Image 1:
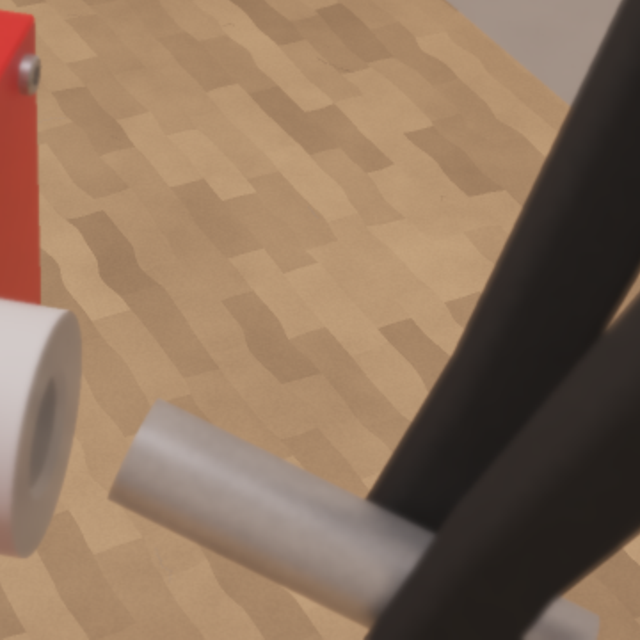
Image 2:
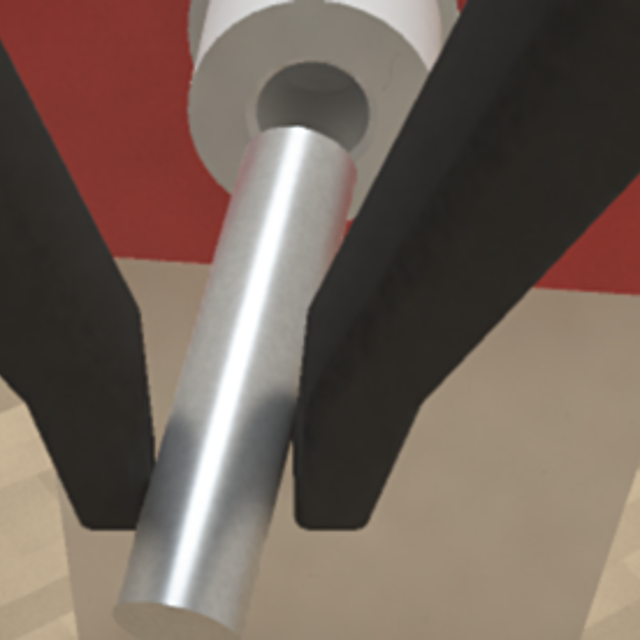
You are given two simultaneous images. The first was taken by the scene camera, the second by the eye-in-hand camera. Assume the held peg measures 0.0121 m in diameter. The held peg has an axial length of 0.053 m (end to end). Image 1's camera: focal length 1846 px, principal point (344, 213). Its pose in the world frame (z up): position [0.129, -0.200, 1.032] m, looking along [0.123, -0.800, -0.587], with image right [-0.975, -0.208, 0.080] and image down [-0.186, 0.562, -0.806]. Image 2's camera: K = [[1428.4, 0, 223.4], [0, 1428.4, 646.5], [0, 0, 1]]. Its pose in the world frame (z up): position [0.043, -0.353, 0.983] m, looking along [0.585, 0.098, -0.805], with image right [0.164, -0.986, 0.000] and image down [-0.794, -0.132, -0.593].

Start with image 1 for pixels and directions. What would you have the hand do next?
Swing the held peg's tail end 17 deg up in the image and 6 deg closer to the camera, pivoting on its leading end. Shift the held peg 0.7 mm farther from the camera. Then guide it straight in.
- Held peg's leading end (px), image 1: (133, 448)
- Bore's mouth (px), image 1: (48, 433)
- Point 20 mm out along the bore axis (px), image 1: (228, 464)
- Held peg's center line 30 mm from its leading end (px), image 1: (383, 572)
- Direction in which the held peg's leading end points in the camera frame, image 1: [-0.90, -0.44, 0.02]
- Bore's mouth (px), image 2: (312, 119)
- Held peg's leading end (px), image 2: (300, 168)
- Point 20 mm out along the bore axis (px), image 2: (297, 235)
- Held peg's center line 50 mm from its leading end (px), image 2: (183, 602)
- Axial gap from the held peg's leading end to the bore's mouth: 9.6 mm
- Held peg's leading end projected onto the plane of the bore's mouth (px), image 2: (307, 114)
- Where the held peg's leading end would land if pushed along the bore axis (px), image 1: (47, 433)
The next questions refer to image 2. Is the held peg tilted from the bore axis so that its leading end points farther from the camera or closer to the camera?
Closer
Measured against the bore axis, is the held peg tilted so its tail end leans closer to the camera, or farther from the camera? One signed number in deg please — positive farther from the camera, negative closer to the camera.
16
